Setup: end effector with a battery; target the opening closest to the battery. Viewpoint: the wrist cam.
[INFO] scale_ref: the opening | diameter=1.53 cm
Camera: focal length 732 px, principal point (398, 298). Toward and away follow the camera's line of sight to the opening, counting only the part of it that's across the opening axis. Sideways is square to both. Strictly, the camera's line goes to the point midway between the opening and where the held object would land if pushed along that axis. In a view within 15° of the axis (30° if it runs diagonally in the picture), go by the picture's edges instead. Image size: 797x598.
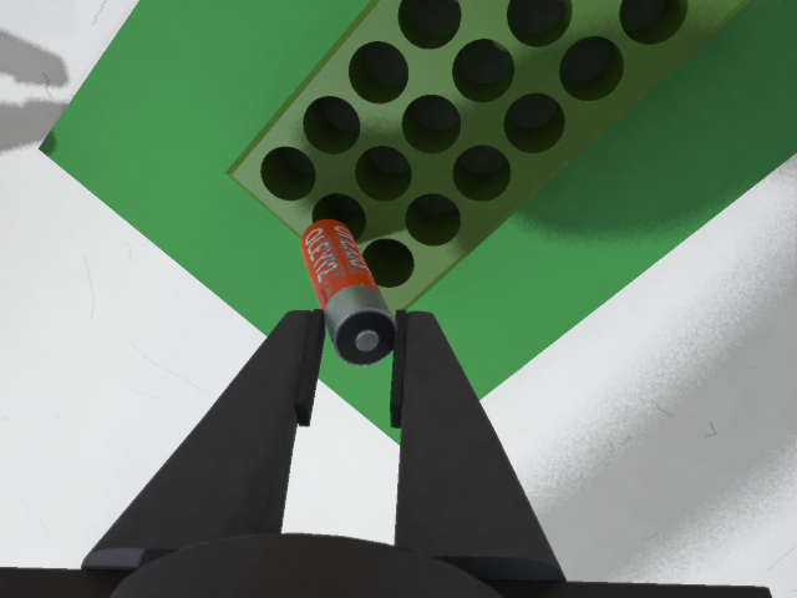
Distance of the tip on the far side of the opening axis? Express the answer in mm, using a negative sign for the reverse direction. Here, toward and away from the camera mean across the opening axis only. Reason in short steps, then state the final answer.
Tip at (326, 243), opening at (338, 219)
Gap along the axis ≈ 8.7 mm
Pushed straight in, it lands at (332, 231)
Its miss has a component of 13.4 px farther from the camera
Scale that way ≈ 3.28 px/mm
Offset = 13.4 / 3.28 = 4.1 mm
Final answer: 4.1

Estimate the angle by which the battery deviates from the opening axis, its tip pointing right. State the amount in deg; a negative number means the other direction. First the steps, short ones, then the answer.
Tip at (326, 243)
50 mm back along its center line: (366, 338)
If it were straight, that would be at (278, 335)
The difference has a component of 79.8 px right
At about 4.76 px/mm, that's 79.8 / 4.76 = 16.8 mm
Its back end leans asin(16.8 / 50) = 20° that way, so its tip points left
Final answer: -20

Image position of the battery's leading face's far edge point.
(315, 266)

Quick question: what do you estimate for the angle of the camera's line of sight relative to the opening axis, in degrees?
24°

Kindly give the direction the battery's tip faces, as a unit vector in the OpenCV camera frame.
[-0.25, -0.47, 0.85]

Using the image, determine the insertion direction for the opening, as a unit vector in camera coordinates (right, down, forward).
[0.11, -0.45, 0.89]

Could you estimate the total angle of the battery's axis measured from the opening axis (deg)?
21°

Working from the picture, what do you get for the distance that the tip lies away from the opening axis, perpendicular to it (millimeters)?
4.1 mm
